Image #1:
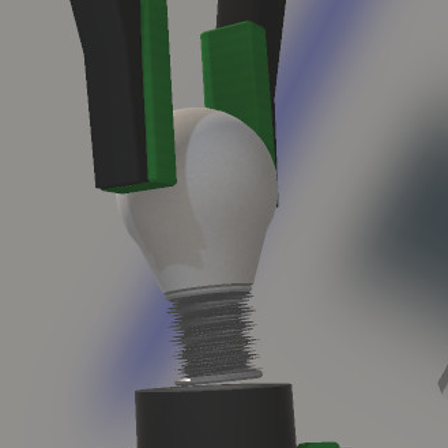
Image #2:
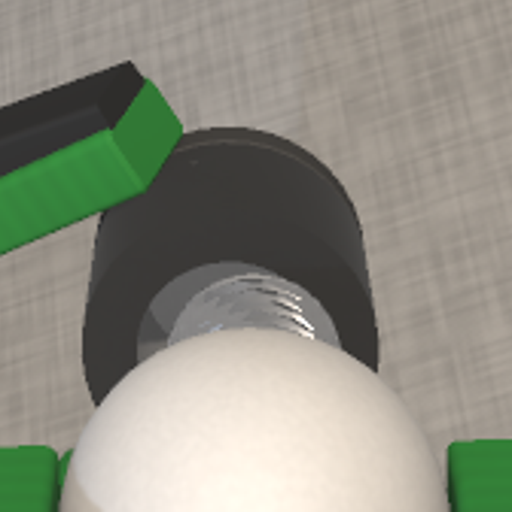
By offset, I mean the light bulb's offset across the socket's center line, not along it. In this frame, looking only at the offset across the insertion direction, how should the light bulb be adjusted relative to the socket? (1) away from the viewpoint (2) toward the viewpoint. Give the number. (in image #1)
2
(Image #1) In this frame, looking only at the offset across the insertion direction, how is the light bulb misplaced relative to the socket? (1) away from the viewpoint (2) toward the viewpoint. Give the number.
1
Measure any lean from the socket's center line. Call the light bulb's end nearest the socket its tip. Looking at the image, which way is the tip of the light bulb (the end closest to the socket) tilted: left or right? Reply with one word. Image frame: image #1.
right
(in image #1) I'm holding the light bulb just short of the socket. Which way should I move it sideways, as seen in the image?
Left.
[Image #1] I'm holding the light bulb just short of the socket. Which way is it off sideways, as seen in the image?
Right.
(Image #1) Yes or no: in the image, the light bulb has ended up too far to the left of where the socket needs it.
No
